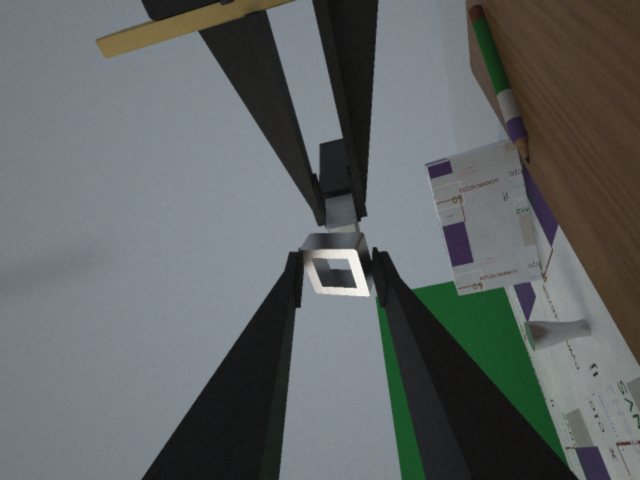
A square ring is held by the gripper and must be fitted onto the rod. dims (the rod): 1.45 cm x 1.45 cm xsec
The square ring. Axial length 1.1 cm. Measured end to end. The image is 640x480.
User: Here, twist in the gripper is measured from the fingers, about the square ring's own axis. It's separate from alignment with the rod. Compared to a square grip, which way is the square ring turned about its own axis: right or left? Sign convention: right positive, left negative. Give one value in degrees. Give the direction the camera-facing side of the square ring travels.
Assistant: -17
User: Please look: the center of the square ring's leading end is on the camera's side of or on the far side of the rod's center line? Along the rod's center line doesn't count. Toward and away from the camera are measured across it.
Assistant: camera's side
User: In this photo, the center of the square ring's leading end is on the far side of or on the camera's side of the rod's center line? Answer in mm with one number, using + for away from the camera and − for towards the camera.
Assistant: -6
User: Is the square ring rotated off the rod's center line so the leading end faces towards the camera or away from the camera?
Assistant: towards
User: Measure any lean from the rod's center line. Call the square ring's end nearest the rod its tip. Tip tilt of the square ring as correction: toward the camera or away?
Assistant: As correction, the tip should be tilted 3° away from the camera.
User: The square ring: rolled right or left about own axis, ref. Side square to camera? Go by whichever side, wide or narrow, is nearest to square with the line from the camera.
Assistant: left
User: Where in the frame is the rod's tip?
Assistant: [344, 236]
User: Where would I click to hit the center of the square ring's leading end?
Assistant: [342, 255]
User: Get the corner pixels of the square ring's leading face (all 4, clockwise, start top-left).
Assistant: [308, 232], [363, 231], [376, 277], [324, 275]
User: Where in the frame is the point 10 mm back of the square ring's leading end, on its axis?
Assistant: [334, 272]
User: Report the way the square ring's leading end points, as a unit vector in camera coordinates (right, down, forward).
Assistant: [0.34, -0.63, 0.70]
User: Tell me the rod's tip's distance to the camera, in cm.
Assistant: 16.6 cm
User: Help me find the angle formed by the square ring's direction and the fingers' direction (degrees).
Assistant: 26
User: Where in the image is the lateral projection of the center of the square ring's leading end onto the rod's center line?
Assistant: [347, 266]
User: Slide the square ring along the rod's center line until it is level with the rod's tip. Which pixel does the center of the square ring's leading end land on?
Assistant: [340, 225]
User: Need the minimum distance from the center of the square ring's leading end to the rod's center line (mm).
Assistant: 6
